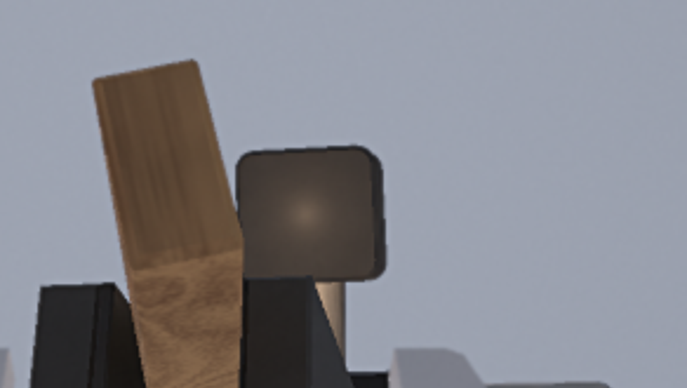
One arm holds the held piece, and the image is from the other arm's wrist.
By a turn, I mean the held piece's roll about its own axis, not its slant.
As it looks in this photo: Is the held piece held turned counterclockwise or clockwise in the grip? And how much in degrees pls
15.0° counterclockwise

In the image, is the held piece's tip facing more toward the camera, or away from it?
Toward

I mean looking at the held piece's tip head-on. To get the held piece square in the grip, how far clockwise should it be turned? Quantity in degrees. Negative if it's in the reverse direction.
15.0

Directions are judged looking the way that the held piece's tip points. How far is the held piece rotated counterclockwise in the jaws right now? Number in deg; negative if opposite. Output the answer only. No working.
-15.0

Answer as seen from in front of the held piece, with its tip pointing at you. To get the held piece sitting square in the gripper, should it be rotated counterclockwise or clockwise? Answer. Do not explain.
Clockwise
